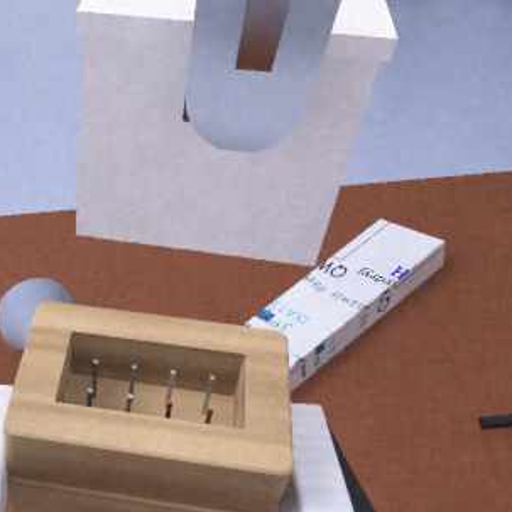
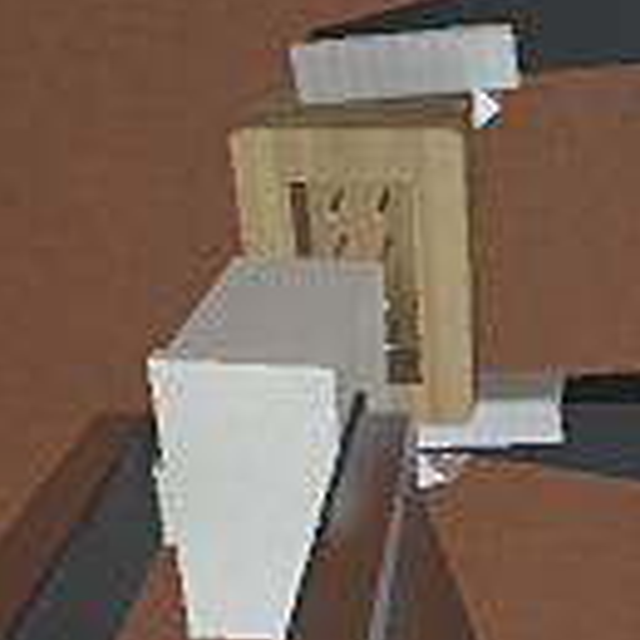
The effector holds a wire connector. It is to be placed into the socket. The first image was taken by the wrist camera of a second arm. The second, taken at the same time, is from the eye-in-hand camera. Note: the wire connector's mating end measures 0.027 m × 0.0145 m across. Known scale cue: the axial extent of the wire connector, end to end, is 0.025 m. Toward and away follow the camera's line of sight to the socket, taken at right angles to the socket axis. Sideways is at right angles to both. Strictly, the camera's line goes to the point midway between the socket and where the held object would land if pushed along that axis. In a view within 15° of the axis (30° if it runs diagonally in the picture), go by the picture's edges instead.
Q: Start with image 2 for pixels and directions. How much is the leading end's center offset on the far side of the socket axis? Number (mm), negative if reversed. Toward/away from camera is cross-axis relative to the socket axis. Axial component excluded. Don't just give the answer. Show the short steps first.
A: Image 2: leading end at (319, 378), socket at (358, 287)
Image 1: leading end at (196, 217), socket at (152, 377)
Let g be the gap along the axis, d the offset away from image 2's camera, and s the offset to the right in image 2
s ≈ -0.9 mm
In image 2 it looks 10.3 mm out along the axis: 0.41 g + 0.91 d + 0.01 s = 10.3
In image 1 it looks 19.9 mm out along the axis: 0.67 g + 0.26 d - 0.7 s = 19.9
Solving: g = 29.5 mm, d = -2.0 mm
=> -2.0
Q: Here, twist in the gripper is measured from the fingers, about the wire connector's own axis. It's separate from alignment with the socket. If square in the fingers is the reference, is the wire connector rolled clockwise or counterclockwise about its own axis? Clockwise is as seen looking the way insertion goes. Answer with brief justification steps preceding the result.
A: Across its leading end, its midline runs from (250, 375) to (388, 382)
Square in the fingers, that would run from (250, 377) to (388, 380)
So it's rolled about 2° clockwise
=> Clockwise
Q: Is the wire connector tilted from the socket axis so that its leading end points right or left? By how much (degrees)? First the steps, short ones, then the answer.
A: Leading end at (319, 378)
20 mm back along its center line: (271, 480)
If it were straight, that would be at (283, 480)
The difference has a component of 11.0 px left
At about 11.34 px/mm, that's 11.0 / 11.34 = 1.0 mm
Its back end leans asin(1.0 / 20) = 3° that way, so its leading end points right
=> Right, 3°
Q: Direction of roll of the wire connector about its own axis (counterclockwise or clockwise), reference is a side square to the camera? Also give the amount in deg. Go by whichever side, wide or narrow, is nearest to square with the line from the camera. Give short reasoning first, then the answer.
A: Across its leading end, its midline runs from (250, 375) to (388, 382)
Square to the camera, that would run from (254, 348) to (382, 408)
So it's rolled about 25° counterclockwise
=> Counterclockwise, 25°
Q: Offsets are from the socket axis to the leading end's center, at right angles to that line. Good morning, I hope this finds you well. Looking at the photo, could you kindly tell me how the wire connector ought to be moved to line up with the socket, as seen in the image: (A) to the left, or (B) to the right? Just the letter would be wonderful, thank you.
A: B
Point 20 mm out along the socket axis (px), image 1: (168, 275)
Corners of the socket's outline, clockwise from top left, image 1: (71, 331), (245, 354), (244, 429), (54, 401)
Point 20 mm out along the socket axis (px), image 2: (335, 357)
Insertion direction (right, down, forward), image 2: [0.00, -0.50, 0.86]
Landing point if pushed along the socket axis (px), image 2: (356, 271)
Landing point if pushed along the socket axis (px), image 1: (167, 379)
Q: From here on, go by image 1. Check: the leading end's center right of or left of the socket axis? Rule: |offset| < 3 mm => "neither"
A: neither
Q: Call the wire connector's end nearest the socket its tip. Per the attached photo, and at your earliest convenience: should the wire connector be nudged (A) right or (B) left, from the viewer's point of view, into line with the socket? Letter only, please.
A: B
